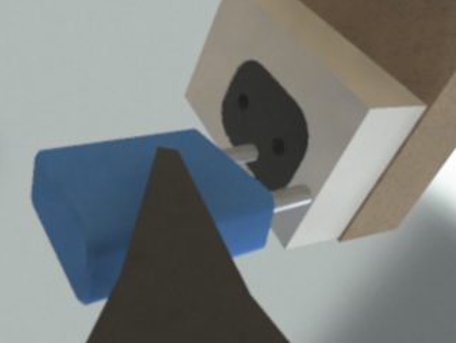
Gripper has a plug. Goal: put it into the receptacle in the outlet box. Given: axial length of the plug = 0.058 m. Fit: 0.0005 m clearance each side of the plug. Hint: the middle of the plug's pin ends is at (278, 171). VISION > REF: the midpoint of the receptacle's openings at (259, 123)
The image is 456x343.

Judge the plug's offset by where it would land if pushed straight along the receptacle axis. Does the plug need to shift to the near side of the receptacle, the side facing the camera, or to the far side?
far

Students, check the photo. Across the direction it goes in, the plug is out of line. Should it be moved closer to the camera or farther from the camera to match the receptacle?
Farther

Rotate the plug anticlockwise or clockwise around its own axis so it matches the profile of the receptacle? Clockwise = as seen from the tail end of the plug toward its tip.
Clockwise

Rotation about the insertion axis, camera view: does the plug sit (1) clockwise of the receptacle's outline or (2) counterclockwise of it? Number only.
2

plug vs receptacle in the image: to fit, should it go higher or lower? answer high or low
high

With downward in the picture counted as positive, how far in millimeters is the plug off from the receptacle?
+13 mm

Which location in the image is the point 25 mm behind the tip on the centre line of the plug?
(196, 189)

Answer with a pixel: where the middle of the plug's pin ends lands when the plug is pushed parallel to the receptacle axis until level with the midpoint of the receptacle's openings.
(302, 168)

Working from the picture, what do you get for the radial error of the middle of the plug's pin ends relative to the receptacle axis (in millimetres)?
20 mm
